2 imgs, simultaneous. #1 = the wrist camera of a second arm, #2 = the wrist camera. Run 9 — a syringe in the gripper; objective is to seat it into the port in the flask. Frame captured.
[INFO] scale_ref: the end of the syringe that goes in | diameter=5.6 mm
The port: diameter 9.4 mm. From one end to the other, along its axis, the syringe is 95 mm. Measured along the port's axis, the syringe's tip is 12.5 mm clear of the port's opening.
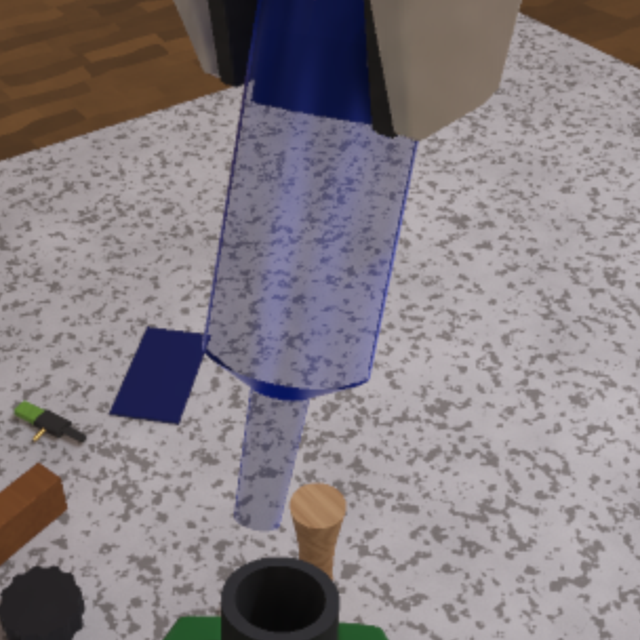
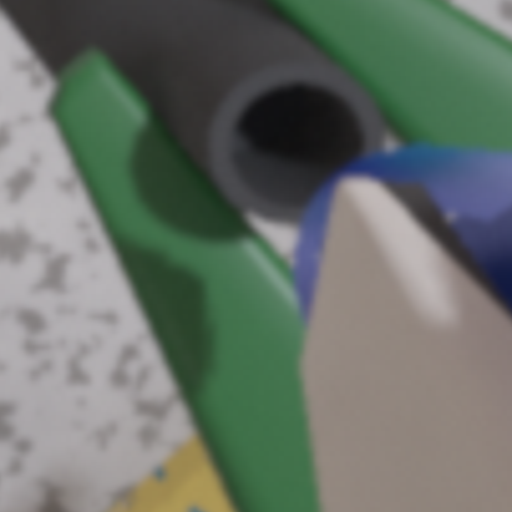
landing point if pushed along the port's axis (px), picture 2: (294, 193)

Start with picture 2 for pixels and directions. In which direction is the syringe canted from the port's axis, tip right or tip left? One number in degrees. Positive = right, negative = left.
+3.8
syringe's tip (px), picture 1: (256, 519)

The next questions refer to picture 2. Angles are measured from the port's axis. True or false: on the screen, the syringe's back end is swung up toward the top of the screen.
True

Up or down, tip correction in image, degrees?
Up 16.2°

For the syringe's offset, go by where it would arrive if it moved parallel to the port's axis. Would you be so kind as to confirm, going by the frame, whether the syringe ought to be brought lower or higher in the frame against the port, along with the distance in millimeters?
Higher, 3.7 mm
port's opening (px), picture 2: (297, 145)
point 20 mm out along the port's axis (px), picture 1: (285, 439)
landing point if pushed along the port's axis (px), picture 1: (255, 616)
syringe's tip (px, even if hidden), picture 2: (353, 255)
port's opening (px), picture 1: (280, 597)

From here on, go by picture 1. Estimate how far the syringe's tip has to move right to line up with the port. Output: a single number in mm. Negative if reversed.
+2.5
